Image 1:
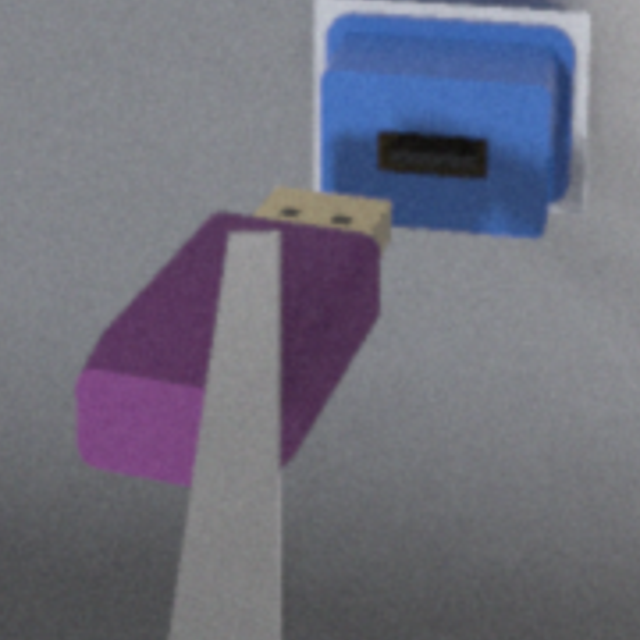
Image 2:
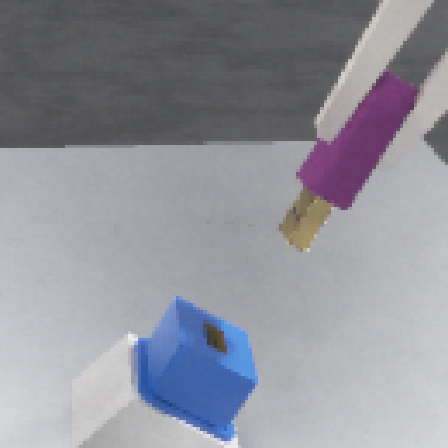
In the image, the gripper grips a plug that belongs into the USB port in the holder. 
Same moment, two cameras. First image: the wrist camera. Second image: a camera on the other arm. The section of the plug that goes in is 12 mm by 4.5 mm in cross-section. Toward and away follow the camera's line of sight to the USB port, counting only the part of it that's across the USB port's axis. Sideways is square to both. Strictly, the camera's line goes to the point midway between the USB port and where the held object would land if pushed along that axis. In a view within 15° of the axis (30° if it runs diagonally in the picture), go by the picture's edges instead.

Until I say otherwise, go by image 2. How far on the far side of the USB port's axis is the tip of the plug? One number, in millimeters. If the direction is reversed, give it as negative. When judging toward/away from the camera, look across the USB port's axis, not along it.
7.5
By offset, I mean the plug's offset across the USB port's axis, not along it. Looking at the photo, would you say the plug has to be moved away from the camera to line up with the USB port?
No
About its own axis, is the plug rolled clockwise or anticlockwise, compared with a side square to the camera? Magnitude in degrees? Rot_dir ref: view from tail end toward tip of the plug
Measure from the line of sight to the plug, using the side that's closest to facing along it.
Hard to tell from this view: probably between 4° anticlockwise and 32° anticlockwise. A closer look or another angle would help.
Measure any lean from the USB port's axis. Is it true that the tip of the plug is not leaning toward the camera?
No
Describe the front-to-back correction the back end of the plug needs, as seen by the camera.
Leaning toward the camera
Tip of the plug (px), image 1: [333, 214]
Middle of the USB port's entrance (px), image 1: [432, 154]
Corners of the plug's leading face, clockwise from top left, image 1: [276, 185], [392, 201], [391, 243], [276, 226]
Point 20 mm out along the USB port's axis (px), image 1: [406, 234]
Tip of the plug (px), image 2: [291, 240]
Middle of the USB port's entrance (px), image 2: [215, 337]
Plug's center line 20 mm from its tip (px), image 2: [340, 162]
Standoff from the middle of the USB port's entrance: 25.6 mm
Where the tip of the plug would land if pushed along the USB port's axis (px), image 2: [230, 334]
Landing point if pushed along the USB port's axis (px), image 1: [376, 114]
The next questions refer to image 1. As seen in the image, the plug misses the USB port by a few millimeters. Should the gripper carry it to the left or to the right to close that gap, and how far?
To the right, 7.6 mm
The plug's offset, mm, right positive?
-7.6 mm
